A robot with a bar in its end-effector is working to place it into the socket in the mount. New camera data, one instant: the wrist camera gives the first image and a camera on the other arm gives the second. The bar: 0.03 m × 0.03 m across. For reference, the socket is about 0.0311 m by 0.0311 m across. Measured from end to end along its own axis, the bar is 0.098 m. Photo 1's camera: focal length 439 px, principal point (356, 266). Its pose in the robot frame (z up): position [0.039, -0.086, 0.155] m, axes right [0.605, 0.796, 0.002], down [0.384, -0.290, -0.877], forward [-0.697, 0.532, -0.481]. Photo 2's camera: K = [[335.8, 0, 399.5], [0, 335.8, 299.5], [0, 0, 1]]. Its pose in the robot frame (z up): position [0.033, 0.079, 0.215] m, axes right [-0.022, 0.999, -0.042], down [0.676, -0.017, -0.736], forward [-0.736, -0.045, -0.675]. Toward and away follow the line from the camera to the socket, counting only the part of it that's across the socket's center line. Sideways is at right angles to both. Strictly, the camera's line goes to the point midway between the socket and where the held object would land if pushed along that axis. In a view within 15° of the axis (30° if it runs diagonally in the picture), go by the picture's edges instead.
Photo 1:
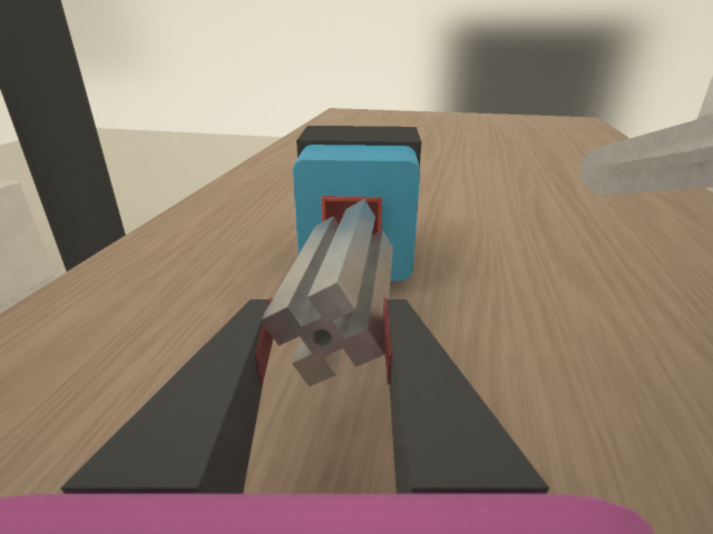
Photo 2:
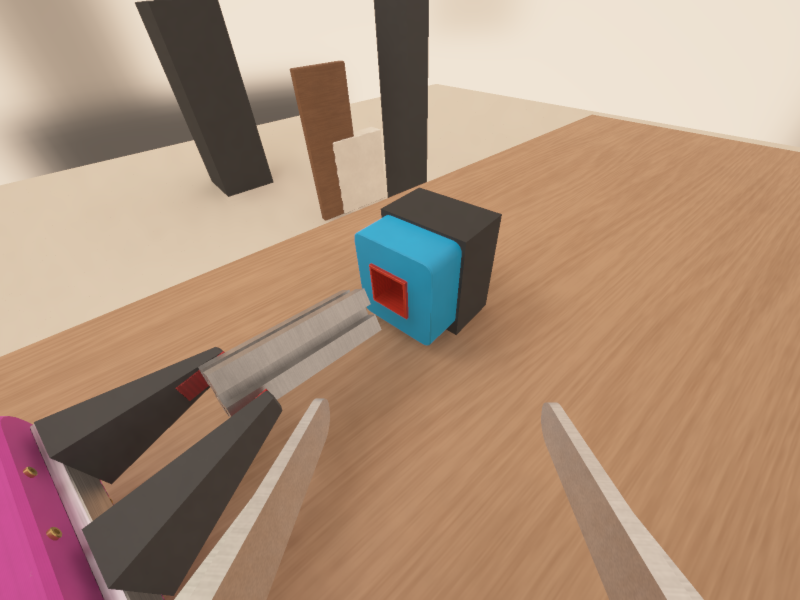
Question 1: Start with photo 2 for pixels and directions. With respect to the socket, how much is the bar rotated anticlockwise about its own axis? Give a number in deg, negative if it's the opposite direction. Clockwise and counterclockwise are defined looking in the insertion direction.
+31

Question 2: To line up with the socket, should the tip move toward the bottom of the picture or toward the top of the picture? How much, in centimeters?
down, 0.20 cm

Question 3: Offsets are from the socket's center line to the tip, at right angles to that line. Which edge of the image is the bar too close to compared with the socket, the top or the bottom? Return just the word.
top

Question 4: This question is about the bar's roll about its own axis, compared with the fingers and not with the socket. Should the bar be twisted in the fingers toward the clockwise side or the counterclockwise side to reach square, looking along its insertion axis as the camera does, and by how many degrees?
the clockwise side, 31 degrees

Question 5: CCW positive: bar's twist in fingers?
+31°

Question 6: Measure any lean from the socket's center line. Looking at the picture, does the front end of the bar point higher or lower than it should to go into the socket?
lower

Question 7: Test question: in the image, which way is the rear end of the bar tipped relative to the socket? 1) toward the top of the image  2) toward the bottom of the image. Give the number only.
1

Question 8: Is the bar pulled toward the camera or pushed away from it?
pulled

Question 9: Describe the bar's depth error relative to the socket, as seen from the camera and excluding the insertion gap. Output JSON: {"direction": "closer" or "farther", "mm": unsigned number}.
{"direction": "closer", "mm": 7.4}

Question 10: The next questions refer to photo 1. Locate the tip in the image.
(354, 236)

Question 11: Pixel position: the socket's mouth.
(351, 226)

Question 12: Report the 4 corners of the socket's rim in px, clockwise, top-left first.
(324, 201), (378, 202), (377, 250), (326, 248)

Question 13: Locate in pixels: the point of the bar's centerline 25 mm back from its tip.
(348, 254)

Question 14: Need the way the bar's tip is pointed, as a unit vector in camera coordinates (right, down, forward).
[0.10, -0.40, 0.91]

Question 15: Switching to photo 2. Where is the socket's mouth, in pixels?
(387, 292)

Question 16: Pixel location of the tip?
(360, 309)

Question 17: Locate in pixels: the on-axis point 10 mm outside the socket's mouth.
(378, 299)

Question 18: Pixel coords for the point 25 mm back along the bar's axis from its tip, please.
(330, 327)

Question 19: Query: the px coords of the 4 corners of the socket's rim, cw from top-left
(370, 268), (402, 284), (404, 316), (374, 299)

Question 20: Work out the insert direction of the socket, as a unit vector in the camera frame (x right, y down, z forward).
[0.66, -0.53, 0.53]

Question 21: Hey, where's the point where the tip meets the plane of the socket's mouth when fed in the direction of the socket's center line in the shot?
(390, 287)

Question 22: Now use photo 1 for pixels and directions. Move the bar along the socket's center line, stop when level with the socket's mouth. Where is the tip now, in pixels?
(357, 215)

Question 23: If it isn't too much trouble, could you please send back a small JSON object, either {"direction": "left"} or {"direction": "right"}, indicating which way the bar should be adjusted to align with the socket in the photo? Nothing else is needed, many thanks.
{"direction": "left"}

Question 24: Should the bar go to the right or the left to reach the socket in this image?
The left
